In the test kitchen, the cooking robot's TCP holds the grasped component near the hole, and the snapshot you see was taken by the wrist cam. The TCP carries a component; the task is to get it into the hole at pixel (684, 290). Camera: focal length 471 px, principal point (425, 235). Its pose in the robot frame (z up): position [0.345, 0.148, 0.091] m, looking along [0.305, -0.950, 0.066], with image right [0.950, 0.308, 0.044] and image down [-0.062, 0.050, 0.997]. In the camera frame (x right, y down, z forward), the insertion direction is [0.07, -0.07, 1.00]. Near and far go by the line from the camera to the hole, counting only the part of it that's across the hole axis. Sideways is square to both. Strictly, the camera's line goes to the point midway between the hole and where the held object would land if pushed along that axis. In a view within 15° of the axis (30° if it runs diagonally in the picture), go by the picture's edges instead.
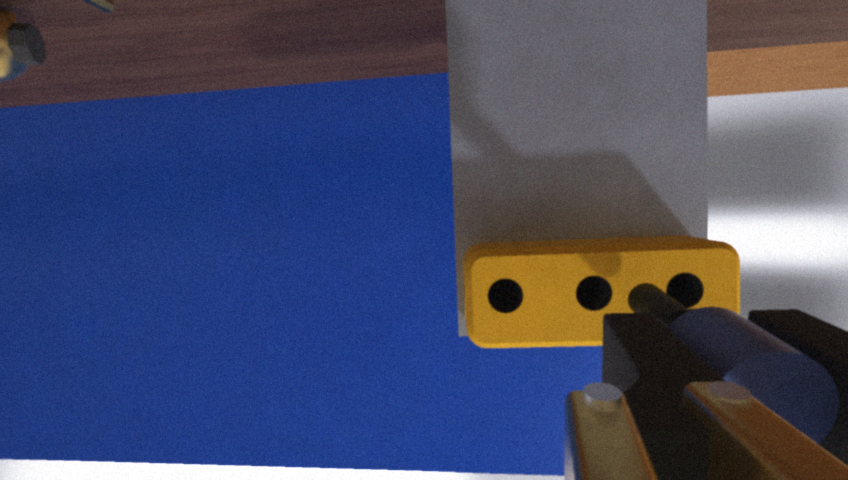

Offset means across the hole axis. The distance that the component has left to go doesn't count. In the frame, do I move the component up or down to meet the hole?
up

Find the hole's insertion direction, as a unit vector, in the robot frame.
[0.37, -0.93, 0.00]

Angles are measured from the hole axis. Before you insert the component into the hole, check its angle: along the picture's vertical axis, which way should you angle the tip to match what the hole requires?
Down

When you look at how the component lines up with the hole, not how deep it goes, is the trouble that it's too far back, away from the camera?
No

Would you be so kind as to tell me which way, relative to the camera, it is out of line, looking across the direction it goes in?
Toward the camera

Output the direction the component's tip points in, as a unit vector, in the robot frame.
[0.38, -0.92, -0.12]

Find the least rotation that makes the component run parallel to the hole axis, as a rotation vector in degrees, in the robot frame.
[-7, -3, -1]

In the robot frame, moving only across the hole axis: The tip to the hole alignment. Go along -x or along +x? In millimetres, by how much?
12.5 mm +x

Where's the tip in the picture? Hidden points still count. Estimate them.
(644, 298)

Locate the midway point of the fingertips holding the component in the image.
(697, 355)

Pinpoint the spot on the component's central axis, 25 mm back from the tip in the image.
(690, 337)

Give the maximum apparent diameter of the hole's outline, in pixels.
38

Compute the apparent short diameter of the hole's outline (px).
36

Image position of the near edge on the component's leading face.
(629, 292)

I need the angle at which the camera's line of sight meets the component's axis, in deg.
27

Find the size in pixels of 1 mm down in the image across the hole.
3.7

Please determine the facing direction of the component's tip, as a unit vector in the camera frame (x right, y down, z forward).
[0.08, -0.19, 0.98]

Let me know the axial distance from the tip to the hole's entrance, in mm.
7.2

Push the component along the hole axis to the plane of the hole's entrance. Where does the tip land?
(633, 293)

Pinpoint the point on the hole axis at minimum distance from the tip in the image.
(698, 295)

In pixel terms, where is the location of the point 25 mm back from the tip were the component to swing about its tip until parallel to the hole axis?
(692, 323)

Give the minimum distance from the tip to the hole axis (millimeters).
13.5
